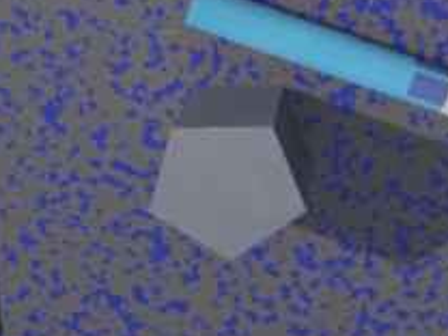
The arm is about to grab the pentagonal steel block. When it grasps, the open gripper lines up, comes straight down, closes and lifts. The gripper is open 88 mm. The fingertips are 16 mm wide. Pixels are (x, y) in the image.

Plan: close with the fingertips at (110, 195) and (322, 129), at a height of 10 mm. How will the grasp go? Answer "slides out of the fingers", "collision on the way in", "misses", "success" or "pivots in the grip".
success
